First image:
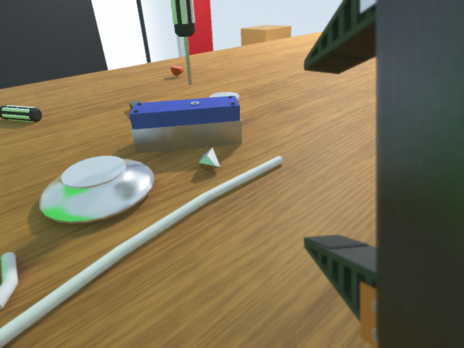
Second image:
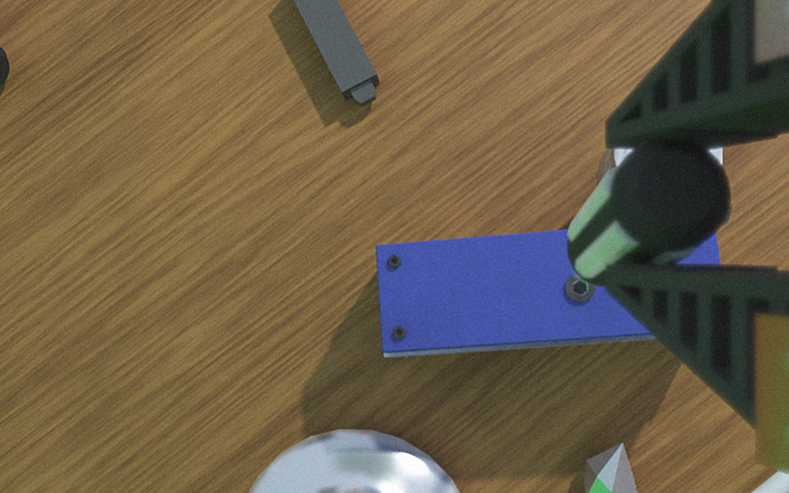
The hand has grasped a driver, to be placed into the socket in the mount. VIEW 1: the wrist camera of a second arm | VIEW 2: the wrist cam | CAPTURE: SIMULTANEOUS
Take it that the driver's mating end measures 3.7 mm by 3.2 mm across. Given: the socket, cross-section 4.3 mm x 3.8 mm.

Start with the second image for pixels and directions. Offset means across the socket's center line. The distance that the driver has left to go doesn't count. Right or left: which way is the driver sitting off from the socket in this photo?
left
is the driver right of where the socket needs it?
no
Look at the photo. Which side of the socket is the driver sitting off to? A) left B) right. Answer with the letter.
A
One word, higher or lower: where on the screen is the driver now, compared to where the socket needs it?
higher
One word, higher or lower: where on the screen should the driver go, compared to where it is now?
lower
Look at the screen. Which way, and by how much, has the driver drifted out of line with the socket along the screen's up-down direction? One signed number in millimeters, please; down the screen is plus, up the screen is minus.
-2.4 mm
